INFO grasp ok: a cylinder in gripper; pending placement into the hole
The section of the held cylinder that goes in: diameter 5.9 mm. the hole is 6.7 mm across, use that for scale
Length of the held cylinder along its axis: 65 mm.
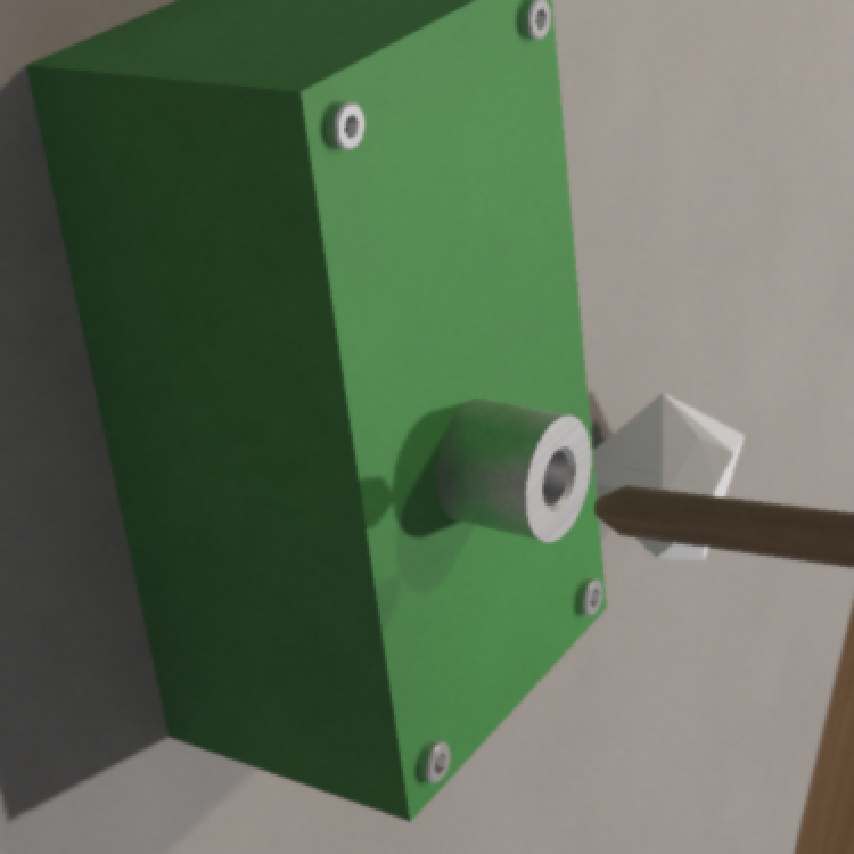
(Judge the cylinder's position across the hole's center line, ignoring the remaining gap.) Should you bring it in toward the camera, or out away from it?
Out away from it
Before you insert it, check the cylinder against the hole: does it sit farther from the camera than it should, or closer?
Closer
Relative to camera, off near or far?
Near
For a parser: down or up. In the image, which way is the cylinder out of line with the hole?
down
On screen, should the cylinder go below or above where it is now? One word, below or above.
above
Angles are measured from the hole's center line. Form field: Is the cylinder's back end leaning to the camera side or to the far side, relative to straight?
The back end leans 4° to the camera side.
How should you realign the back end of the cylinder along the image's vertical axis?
Tilt it down
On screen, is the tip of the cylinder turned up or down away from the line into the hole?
down
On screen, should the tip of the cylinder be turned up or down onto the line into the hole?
up
